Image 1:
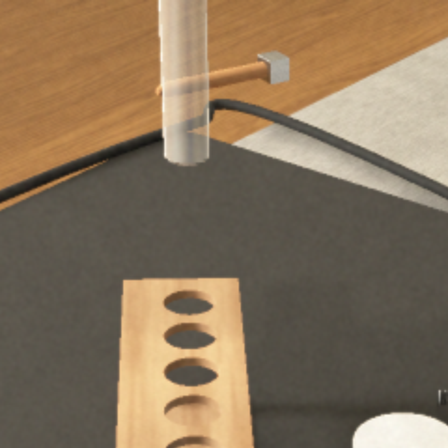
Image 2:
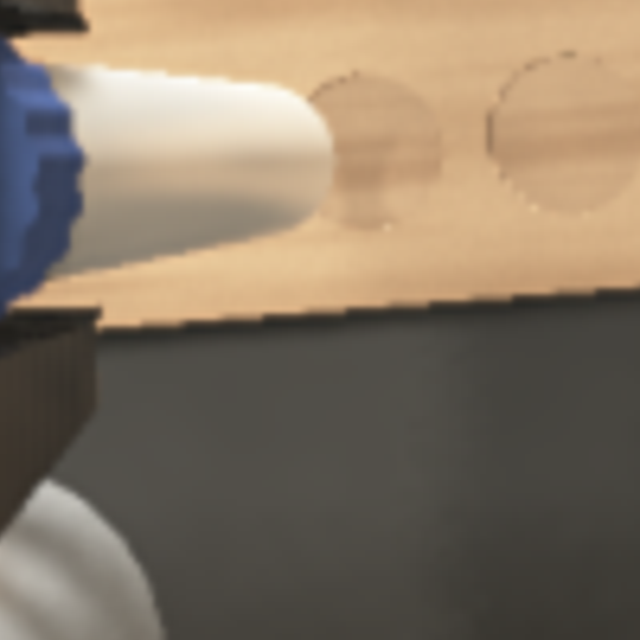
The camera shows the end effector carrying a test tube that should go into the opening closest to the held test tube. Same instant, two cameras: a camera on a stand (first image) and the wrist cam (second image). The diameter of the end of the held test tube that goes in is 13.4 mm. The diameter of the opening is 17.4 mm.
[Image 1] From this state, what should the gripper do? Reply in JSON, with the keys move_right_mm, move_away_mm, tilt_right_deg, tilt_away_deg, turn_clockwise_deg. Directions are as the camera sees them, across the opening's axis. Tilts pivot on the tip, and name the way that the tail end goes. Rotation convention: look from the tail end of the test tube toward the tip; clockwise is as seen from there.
{"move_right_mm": -0.4, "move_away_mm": 0.1, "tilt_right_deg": 0, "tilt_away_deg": 0, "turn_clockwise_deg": 0}
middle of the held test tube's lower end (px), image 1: (187, 157)
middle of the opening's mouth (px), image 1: (190, 335)
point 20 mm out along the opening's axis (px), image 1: (189, 280)
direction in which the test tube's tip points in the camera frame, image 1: [-0.04, 0.83, 0.55]
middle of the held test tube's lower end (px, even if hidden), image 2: (261, 161)
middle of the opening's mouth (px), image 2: (365, 152)
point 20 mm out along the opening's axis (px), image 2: (336, 153)
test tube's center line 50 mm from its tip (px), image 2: (130, 167)
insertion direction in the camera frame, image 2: [0.14, 0.00, 0.99]
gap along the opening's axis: 61.5 mm
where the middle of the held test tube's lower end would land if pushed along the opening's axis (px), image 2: (364, 156)
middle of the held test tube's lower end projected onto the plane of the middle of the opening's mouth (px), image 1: (191, 335)
